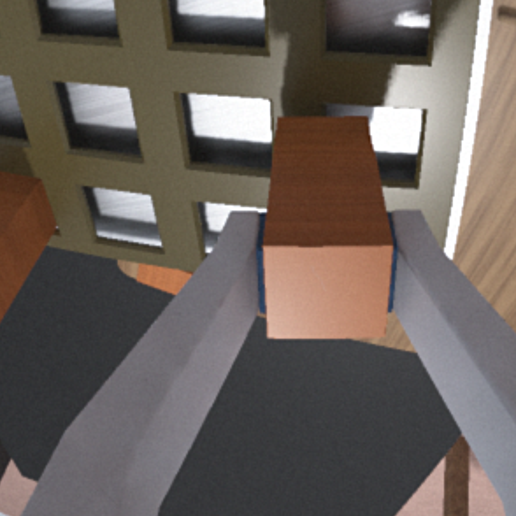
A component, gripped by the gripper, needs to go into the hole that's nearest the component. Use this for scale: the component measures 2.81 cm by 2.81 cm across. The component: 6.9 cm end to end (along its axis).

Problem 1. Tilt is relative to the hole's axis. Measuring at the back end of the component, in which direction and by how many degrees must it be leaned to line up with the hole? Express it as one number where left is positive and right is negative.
+7.0°

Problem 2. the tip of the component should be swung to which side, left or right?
right

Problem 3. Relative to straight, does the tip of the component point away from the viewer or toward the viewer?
away

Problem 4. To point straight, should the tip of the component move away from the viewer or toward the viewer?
toward

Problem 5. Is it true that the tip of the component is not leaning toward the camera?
Yes

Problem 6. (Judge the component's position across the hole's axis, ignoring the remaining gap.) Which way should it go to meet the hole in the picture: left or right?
Right

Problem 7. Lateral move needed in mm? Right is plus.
15.5 mm
